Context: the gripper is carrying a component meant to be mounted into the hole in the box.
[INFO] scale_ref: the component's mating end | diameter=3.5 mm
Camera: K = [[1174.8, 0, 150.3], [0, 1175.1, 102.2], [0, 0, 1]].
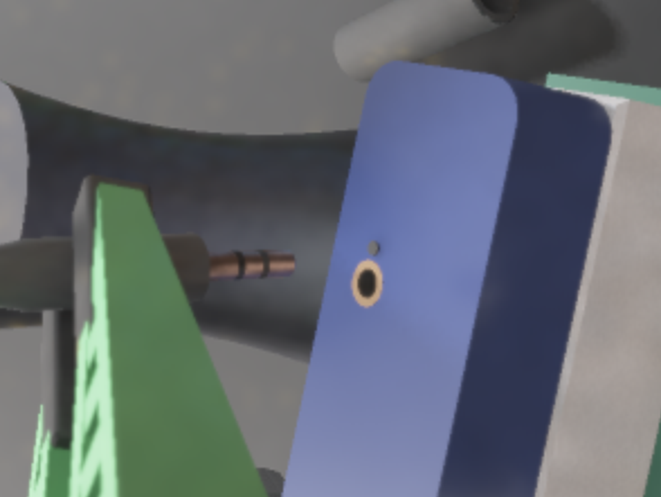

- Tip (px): (290, 262)
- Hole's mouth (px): (367, 283)
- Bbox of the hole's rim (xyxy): [357, 268, 377, 298]
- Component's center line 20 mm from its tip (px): (149, 269)
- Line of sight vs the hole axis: 50 degrees
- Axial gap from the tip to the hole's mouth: 15.1 mm
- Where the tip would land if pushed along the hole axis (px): (382, 273)
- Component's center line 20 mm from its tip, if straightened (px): (154, 247)
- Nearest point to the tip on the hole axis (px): (276, 273)
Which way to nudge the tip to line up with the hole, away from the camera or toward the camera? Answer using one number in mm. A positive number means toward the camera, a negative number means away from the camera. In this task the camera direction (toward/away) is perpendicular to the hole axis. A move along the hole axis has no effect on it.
-2.8
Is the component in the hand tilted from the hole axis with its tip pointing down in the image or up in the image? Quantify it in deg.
7 degrees up
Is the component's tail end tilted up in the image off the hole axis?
No
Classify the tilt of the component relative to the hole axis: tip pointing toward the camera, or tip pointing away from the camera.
Toward
